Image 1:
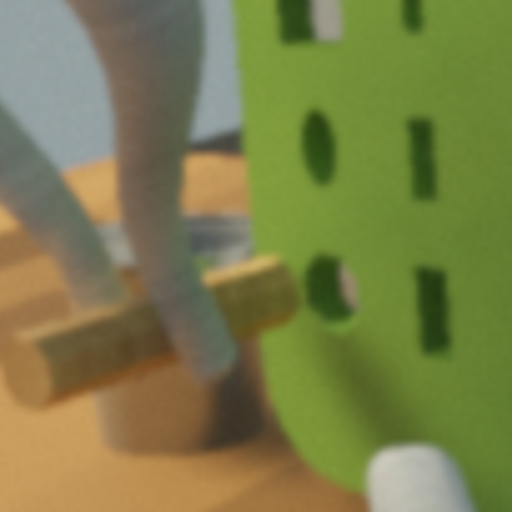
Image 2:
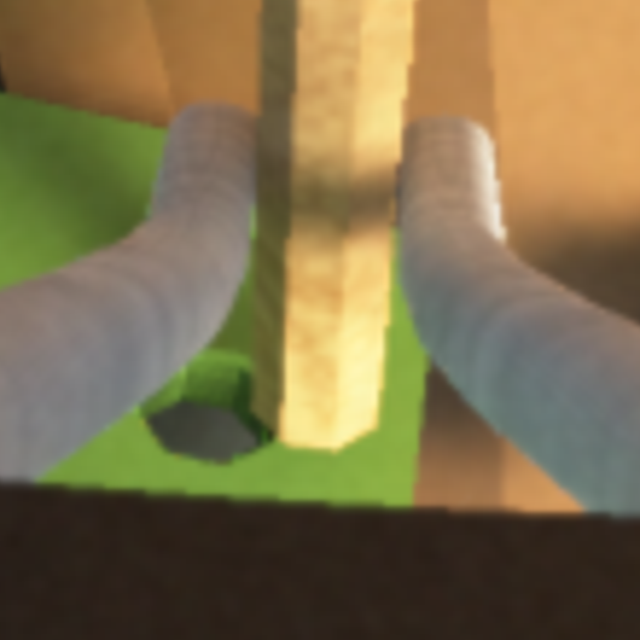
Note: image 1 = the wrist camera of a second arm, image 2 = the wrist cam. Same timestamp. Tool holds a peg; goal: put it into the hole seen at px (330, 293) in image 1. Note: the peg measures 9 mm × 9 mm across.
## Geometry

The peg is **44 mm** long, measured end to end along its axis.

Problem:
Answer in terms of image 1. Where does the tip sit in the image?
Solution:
(275, 290)
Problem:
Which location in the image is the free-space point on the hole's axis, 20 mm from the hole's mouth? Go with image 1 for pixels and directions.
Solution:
(213, 326)
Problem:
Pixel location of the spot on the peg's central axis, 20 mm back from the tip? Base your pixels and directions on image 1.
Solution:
(170, 325)
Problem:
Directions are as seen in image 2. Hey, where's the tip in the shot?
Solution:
(316, 398)
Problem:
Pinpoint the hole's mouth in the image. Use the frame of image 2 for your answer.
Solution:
(206, 403)
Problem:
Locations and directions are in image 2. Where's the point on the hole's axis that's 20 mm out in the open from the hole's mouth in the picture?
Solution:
(244, 223)
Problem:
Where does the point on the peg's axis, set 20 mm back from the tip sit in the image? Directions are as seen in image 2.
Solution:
(326, 209)
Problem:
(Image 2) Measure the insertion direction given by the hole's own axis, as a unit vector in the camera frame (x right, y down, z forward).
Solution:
[-0.23, 0.77, 0.59]
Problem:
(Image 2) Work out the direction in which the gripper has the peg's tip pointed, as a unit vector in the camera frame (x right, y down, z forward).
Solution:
[-0.10, 0.79, 0.60]
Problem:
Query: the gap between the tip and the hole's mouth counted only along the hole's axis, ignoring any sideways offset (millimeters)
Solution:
3.2
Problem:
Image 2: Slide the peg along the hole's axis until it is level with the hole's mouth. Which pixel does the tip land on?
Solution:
(309, 424)
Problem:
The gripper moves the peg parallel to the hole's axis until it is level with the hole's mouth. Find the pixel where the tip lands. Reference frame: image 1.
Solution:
(293, 285)
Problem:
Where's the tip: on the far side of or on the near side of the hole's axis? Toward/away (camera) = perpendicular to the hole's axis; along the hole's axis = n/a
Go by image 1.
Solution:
far side
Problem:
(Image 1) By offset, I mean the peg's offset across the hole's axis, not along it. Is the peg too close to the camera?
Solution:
No.
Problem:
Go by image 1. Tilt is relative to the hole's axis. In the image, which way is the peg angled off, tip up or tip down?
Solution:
Tip up
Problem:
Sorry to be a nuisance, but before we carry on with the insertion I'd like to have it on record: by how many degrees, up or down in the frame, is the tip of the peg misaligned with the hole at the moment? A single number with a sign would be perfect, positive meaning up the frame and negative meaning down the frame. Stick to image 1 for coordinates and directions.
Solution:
+2.1°
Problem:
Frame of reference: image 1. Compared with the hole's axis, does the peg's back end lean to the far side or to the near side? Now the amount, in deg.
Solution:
7.3 degrees to the near side
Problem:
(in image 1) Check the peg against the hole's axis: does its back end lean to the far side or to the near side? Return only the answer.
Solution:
near side
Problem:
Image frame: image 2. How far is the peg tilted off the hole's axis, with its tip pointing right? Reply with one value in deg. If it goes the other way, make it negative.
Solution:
7.6
